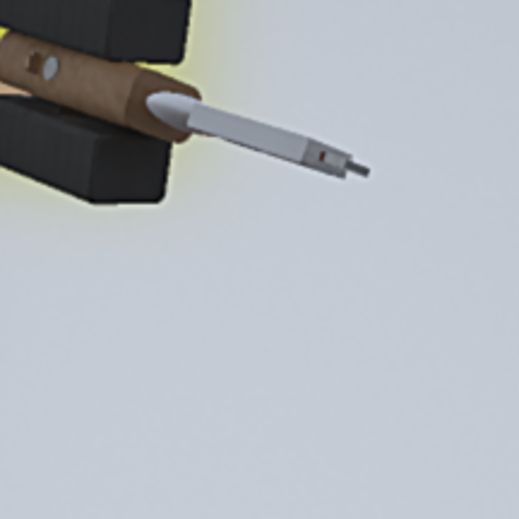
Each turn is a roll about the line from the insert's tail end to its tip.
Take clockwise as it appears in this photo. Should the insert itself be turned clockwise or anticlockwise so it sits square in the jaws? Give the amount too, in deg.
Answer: Anticlockwise, 15°

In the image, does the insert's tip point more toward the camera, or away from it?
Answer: Toward
